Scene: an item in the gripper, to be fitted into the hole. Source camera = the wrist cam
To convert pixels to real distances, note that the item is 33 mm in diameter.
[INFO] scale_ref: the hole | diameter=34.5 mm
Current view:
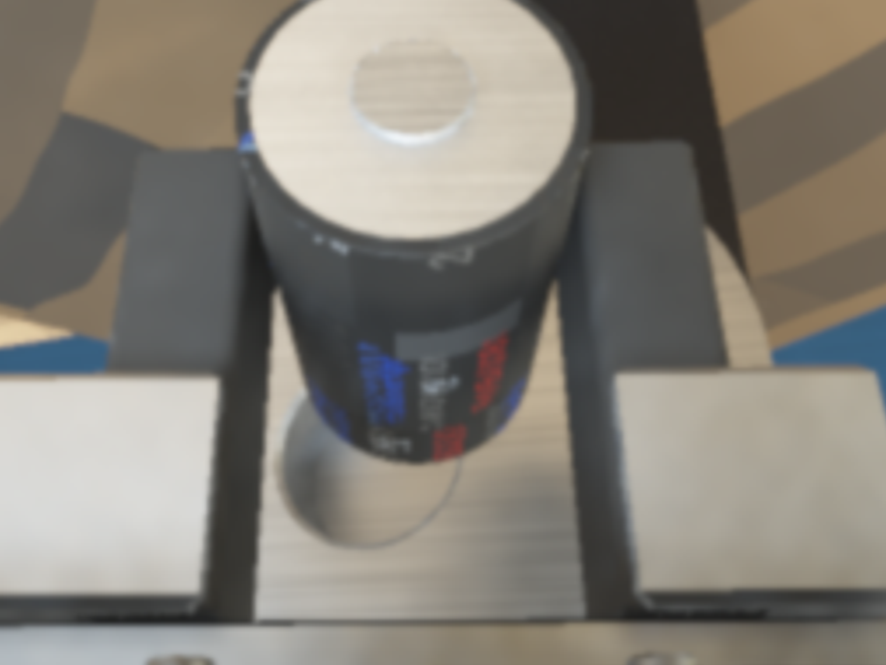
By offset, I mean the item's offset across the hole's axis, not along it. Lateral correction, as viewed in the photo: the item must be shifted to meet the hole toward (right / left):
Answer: Left
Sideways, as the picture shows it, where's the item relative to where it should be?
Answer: Too far right
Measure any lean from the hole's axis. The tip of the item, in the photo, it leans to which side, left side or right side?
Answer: left
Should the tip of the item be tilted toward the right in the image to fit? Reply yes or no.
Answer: yes
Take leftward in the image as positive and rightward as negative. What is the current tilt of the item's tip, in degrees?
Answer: 15°
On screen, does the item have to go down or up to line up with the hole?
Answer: Up
